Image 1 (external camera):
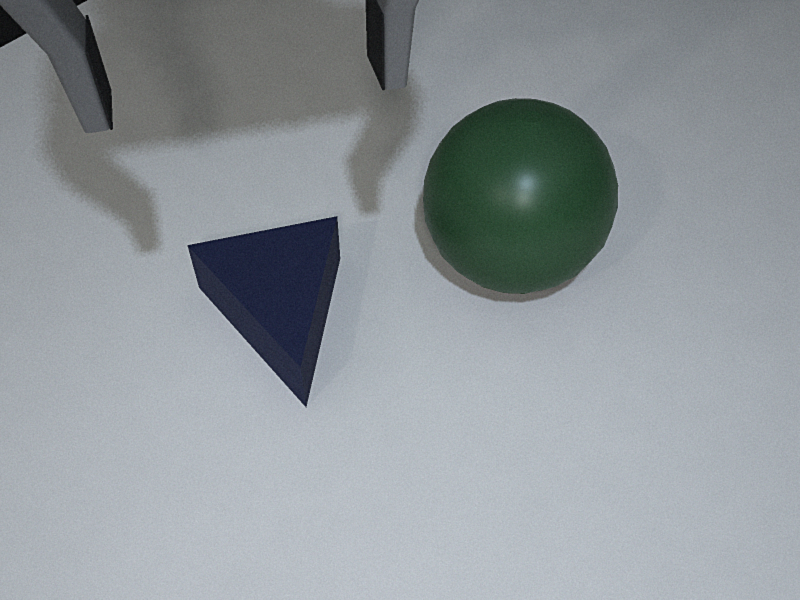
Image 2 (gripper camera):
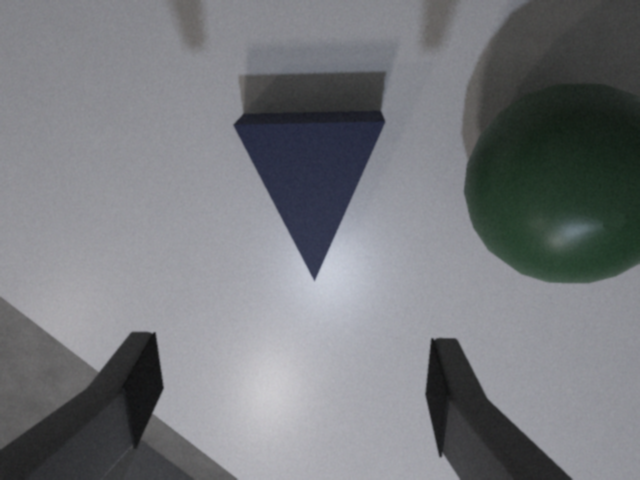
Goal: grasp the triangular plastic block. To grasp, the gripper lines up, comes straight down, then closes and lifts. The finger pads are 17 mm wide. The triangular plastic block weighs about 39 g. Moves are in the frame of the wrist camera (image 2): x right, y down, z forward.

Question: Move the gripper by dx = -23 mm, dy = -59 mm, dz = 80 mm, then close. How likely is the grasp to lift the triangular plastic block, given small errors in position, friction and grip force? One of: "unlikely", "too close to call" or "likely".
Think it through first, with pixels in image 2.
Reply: Open fingertips: [163, 168] and [328, 170]
Their height above the table: 14 mm
Way in: a finger hits the triangular plastic block at [329, 155].
Answer: unlikely

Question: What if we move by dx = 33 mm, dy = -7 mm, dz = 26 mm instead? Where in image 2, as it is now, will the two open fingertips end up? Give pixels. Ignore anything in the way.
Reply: [297, 317] and [521, 321]
